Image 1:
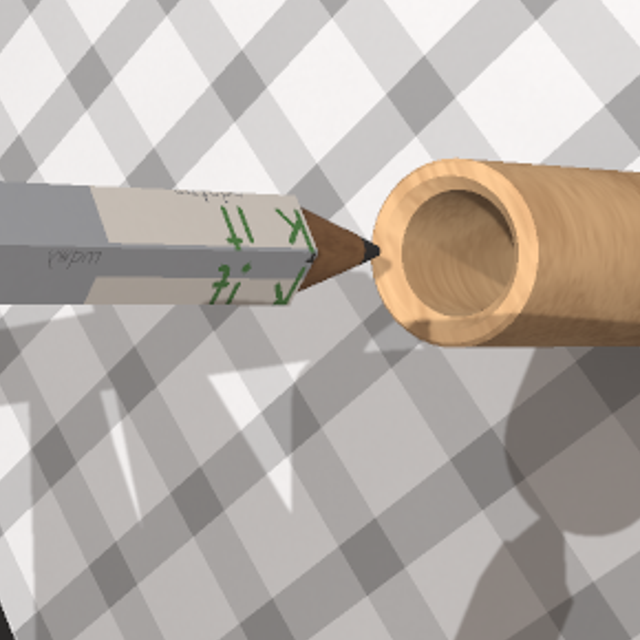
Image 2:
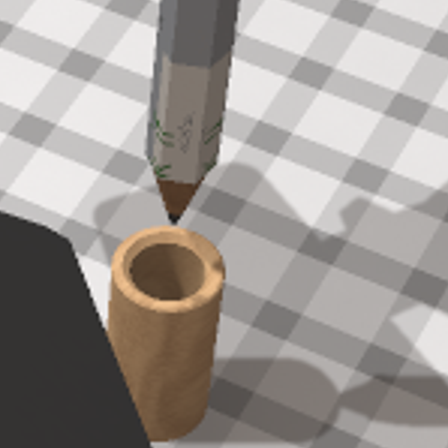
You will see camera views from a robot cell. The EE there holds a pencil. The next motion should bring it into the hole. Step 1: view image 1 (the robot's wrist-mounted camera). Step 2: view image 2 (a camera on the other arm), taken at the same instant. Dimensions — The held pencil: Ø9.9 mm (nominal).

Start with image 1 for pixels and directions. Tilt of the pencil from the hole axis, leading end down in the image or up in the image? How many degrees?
up, 0.3 degrees
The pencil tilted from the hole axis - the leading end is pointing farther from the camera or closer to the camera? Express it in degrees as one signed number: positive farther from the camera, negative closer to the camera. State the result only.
-0.3
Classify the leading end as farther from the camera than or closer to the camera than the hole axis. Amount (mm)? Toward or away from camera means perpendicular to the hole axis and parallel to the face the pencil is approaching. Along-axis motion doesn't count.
0.0 mm
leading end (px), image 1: [375, 251]
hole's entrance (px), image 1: [447, 252]
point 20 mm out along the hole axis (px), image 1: [288, 247]
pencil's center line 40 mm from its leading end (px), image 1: [5, 241]
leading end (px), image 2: [173, 222]
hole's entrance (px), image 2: [168, 266]
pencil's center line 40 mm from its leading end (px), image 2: [198, 11]
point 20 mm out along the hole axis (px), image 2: [178, 170]
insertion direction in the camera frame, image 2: [0.01, 0.63, 0.77]
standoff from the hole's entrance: 9.5 mm
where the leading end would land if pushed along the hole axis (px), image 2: [168, 266]
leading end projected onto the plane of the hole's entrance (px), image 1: [448, 253]
